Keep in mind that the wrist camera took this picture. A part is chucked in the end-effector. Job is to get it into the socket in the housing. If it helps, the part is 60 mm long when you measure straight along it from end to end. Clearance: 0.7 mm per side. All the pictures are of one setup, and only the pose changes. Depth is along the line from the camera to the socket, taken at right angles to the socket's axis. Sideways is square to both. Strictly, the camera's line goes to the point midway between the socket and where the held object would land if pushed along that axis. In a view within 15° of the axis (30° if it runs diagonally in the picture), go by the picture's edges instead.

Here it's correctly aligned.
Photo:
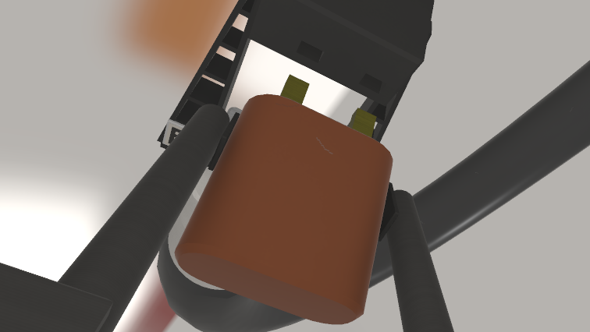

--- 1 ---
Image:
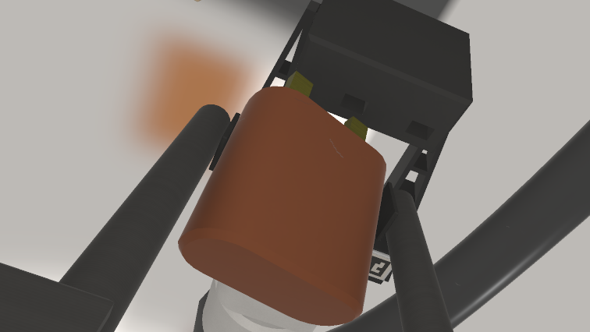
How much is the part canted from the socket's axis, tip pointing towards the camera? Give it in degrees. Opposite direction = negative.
3.8
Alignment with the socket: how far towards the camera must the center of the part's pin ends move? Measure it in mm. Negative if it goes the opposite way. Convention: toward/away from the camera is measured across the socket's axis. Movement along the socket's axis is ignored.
-2.6
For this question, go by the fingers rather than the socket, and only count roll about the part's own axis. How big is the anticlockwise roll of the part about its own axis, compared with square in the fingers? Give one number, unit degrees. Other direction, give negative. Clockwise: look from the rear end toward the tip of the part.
-15.8
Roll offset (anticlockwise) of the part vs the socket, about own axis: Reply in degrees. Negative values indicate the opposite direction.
-21.9

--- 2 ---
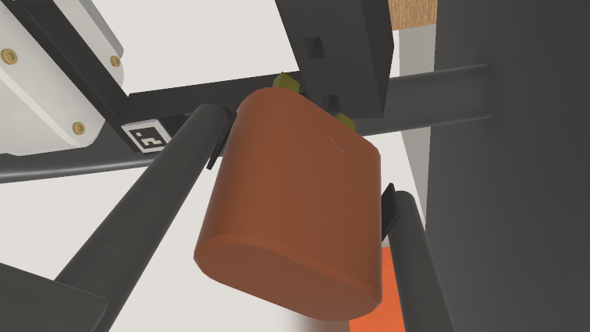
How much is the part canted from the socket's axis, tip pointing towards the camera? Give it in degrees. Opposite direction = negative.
-5.1
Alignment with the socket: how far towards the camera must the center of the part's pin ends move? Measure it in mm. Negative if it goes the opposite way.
0.5
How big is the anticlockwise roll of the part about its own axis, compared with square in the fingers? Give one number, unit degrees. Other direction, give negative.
-16.4
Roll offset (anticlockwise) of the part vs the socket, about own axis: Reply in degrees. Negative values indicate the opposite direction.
36.3

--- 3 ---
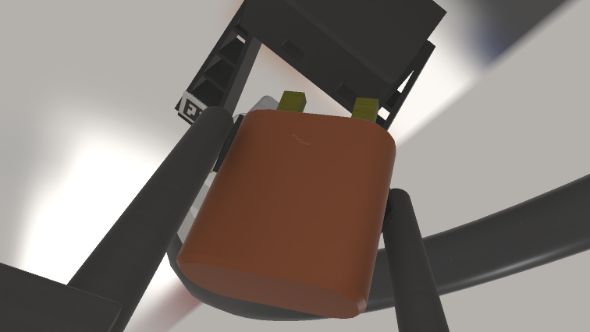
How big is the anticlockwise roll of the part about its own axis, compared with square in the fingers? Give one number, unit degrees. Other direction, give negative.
29.8
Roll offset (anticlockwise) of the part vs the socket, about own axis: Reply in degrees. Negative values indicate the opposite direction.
29.8

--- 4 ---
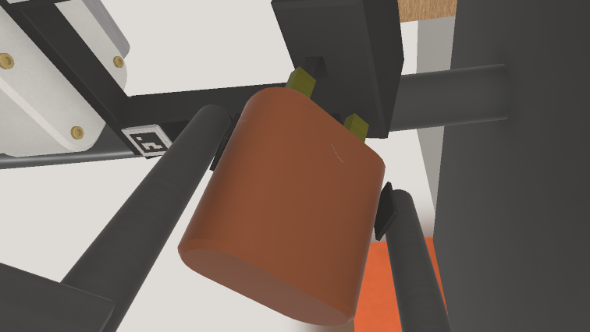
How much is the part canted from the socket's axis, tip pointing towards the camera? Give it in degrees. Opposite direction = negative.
0.0
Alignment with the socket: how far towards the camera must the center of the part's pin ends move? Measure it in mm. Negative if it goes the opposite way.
-0.9
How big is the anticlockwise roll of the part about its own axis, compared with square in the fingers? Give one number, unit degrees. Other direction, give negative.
-19.2
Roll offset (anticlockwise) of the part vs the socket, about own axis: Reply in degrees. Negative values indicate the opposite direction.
34.6

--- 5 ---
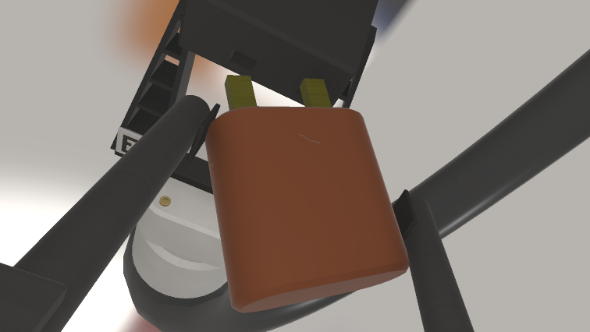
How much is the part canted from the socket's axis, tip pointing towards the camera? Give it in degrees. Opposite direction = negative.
0.6
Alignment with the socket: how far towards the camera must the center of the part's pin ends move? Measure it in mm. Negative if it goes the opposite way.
-6.3
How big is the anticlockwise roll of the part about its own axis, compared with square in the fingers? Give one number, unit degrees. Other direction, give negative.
-0.1
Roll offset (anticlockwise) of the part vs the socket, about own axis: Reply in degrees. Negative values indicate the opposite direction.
0.0

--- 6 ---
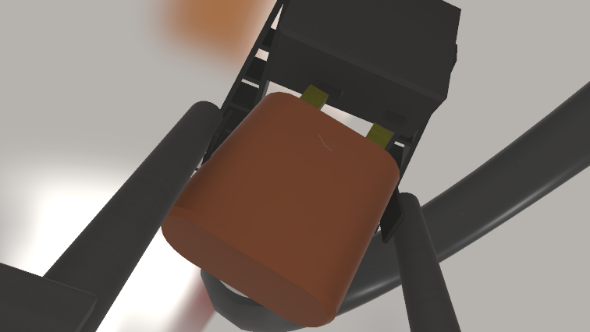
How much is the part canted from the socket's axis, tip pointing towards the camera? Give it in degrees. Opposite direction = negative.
-10.4
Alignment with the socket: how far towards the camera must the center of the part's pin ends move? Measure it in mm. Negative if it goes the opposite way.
-0.8
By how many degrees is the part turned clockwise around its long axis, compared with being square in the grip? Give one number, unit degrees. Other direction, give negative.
-5.8
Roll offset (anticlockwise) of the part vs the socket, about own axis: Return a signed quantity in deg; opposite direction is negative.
1.8

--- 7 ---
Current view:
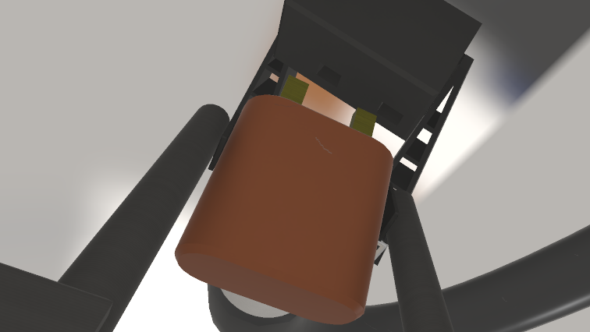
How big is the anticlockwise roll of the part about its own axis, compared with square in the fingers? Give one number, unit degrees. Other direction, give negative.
1.3
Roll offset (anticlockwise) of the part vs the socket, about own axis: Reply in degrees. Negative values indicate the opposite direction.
-6.9
